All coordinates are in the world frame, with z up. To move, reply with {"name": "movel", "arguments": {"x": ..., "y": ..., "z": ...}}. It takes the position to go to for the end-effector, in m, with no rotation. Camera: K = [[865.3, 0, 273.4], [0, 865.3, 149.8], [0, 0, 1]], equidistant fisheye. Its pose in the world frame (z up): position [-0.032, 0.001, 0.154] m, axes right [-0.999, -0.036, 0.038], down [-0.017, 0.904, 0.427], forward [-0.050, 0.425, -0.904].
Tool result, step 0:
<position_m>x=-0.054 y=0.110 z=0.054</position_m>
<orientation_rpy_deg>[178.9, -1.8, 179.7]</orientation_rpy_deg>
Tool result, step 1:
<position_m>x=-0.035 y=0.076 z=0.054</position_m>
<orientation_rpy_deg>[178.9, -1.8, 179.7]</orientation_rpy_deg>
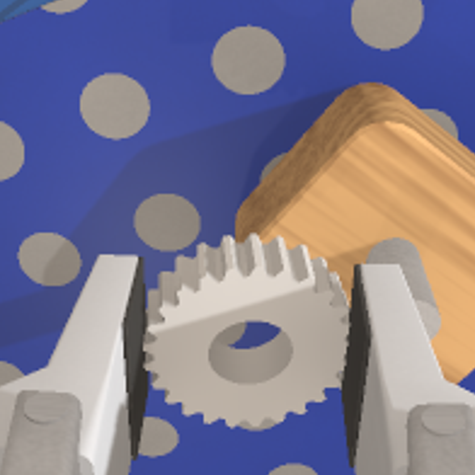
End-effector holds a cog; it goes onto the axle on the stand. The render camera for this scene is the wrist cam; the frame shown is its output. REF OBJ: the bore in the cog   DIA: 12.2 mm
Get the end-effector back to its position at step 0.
{"name": "movel", "arguments": {"x": -0.054, "y": 0.110, "z": 0.054}}
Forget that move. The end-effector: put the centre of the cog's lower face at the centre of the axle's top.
{"name": "movel", "arguments": {"x": -0.063, "y": 0.084, "z": 0.045}}
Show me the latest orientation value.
[178.9, -1.8, 179.7]
